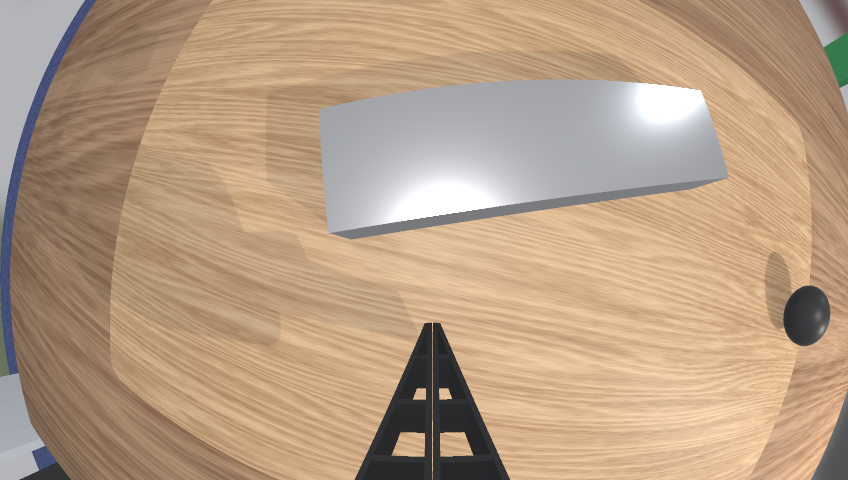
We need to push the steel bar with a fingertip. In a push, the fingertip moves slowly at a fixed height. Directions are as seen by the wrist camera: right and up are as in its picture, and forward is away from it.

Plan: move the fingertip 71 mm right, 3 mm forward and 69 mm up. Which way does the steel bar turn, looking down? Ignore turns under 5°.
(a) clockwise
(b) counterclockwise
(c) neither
b

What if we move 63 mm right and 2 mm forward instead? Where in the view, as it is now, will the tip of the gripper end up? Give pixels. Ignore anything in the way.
(586, 328)
